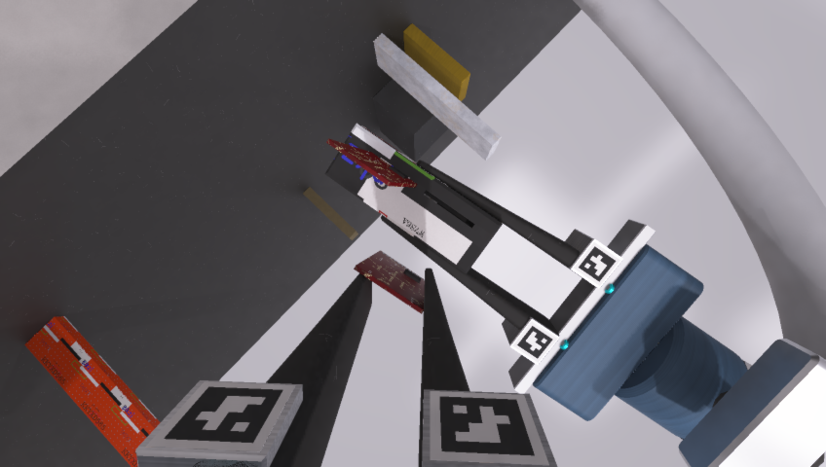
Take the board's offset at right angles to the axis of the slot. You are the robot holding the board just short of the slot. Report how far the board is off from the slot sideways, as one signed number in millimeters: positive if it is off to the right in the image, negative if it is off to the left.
-20.1 mm
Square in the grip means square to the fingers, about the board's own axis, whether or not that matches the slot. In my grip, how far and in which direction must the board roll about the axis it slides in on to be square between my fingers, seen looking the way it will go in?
32° counterclockwise
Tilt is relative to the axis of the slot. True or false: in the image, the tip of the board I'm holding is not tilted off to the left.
False
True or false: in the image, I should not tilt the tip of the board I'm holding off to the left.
True
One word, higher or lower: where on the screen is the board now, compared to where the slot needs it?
lower
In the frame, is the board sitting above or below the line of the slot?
Below
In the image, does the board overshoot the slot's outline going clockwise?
No.
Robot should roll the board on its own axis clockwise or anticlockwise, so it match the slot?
clockwise
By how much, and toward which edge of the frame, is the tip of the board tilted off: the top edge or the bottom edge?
3° toward the bottom edge
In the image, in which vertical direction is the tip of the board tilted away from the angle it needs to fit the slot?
Down
